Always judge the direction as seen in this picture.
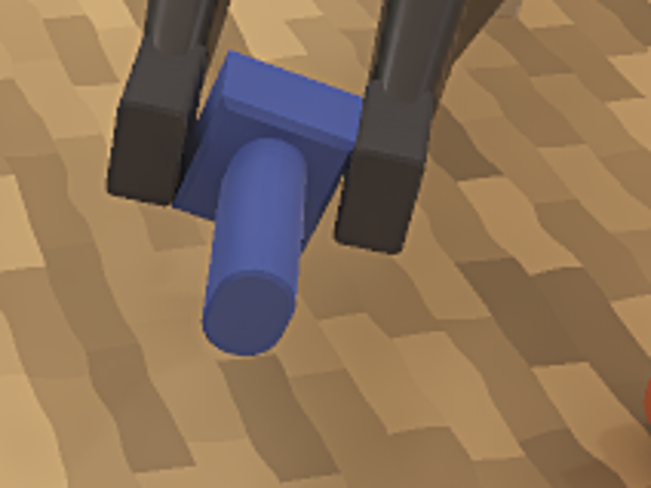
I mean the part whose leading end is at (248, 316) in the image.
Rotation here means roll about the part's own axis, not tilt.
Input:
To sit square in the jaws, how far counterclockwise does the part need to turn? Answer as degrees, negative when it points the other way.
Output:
+12
